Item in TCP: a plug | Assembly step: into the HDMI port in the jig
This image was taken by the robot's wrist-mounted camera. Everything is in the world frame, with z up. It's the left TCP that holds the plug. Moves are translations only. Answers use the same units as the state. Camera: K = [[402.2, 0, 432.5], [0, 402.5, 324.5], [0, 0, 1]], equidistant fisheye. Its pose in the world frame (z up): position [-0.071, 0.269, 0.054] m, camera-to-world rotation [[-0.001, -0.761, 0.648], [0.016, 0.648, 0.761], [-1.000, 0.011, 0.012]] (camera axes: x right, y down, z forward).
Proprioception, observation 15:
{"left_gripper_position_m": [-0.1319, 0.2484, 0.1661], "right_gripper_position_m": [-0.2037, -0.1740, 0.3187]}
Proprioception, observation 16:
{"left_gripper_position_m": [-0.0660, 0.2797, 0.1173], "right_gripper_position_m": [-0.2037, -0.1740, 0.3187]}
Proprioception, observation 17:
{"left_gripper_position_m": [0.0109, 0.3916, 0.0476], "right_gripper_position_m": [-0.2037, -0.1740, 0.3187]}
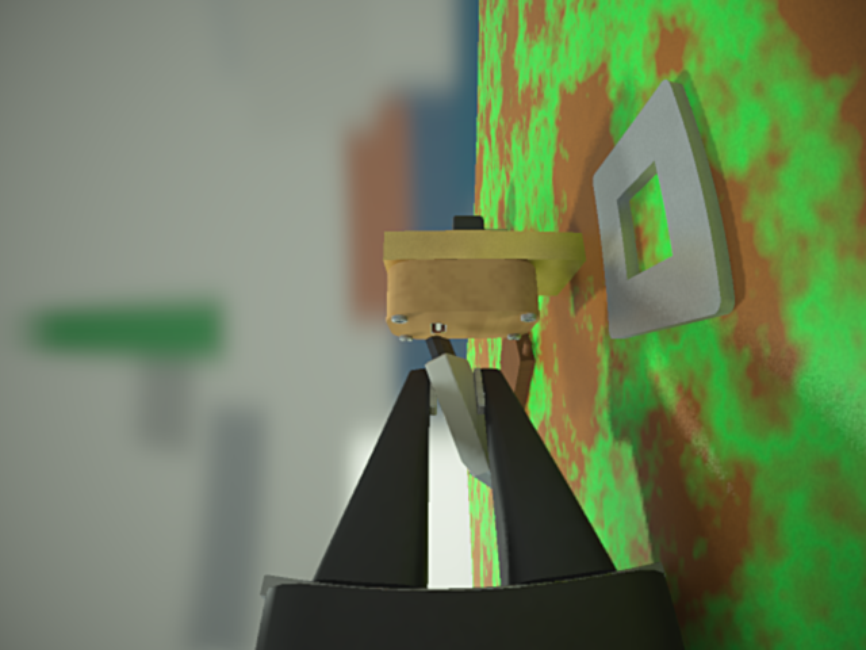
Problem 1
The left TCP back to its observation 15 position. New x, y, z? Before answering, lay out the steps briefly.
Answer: Now at [0.0109, 0.3916, 0.0476]
Move by [-0.1428, -0.1432, 0.1185]
x: 0.0109 - 0.1428 = -0.1319
y: 0.3916 - 0.1432 = 0.2484
z: 0.0476 + 0.1185 = 0.1661
Answer: [-0.1319, 0.2484, 0.1661]

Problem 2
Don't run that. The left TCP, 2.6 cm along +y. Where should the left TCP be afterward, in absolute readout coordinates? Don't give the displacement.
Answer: [0.0109, 0.4176, 0.0476]
